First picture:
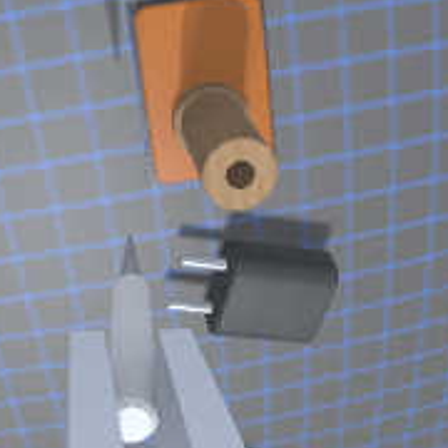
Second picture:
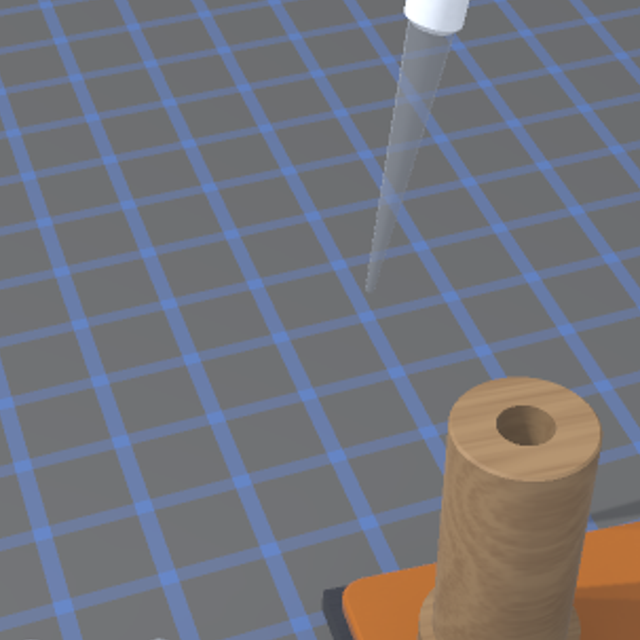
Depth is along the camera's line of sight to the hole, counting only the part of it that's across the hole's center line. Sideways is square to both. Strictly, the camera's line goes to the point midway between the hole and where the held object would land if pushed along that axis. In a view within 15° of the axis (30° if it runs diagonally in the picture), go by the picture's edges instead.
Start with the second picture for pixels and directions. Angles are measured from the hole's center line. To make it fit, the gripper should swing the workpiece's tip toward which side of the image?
Right

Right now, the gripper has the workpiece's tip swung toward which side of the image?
Left

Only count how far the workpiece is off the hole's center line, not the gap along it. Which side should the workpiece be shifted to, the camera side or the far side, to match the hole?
The camera side, 25 mm.

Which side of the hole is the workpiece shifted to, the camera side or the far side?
The far side, 25 mm.

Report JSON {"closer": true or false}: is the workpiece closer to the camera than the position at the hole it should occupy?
{"closer": false}

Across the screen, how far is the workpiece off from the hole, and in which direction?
23 mm to the left

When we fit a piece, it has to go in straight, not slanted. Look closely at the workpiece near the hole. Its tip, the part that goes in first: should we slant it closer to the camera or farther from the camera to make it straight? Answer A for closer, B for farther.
B

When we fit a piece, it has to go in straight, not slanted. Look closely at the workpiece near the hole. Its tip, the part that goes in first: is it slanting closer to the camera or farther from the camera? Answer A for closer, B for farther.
A

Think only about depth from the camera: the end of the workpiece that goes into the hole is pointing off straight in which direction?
Toward the camera
